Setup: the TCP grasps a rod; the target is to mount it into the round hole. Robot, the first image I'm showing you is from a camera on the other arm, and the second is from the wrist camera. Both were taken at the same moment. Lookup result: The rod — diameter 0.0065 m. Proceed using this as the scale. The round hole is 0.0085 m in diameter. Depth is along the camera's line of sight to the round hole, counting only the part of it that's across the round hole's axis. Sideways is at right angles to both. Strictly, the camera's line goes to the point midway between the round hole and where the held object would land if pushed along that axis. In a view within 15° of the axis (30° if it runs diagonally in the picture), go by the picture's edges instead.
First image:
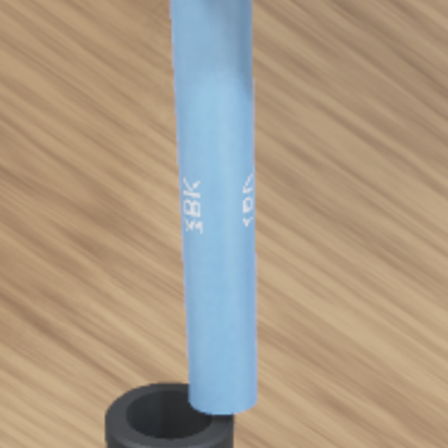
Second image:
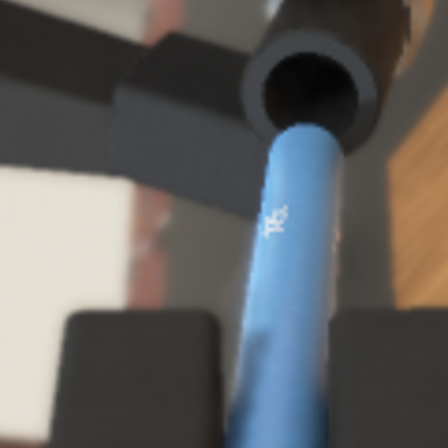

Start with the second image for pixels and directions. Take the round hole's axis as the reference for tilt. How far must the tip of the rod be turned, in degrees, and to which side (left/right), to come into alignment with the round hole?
6 degrees, right

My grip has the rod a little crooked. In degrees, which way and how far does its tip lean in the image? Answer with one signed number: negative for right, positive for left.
6°

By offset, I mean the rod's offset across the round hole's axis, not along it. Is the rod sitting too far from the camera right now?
Yes

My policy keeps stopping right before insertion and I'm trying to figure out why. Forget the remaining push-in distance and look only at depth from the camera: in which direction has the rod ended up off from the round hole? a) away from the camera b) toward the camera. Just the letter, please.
a

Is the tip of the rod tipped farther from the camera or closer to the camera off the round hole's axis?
farther

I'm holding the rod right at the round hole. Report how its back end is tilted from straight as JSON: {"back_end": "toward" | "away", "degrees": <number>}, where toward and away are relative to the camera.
{"back_end": "toward", "degrees": 4}

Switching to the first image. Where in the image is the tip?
(223, 399)

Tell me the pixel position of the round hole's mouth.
(169, 414)

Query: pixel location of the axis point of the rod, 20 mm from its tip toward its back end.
(217, 188)

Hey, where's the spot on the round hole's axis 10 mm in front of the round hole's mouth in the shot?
(169, 320)

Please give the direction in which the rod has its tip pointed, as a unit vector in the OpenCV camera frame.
[0.05, 0.86, 0.52]

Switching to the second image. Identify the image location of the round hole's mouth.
(310, 98)

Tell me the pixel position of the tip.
(306, 159)

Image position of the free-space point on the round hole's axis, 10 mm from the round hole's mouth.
(290, 144)

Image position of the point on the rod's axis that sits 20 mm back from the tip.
(295, 258)

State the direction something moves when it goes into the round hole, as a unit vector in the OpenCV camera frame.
[0.18, -0.49, 0.85]

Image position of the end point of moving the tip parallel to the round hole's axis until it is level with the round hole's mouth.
(308, 154)

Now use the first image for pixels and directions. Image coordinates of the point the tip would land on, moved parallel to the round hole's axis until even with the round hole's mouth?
(223, 408)

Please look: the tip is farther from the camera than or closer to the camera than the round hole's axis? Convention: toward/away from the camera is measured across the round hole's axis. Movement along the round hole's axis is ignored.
farther
